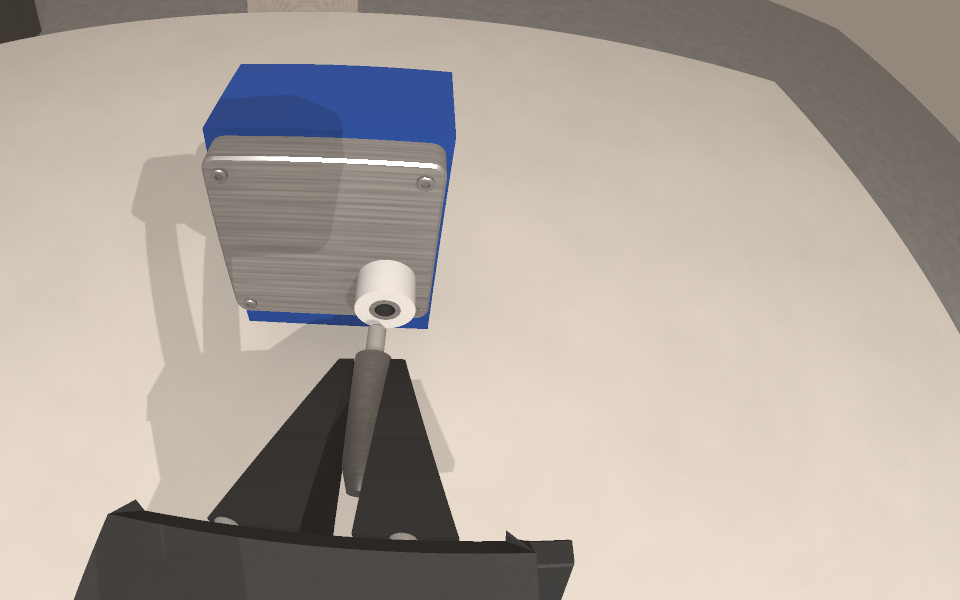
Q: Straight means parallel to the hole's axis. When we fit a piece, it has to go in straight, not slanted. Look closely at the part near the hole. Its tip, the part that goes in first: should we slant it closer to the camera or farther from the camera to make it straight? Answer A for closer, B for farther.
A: B

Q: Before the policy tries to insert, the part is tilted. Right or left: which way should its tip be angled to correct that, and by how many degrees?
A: Left, 3 degrees

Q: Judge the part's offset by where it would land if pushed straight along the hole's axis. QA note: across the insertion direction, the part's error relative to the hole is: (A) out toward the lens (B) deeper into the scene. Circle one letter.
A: B

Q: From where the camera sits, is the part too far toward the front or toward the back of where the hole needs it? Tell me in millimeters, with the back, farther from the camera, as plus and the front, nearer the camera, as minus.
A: +3.5 mm

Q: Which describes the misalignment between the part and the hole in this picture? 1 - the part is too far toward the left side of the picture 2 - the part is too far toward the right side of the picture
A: 1

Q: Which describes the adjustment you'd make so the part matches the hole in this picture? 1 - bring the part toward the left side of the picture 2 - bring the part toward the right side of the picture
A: 2

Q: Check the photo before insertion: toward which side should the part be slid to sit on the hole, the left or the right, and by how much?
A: The right, 1.9 mm
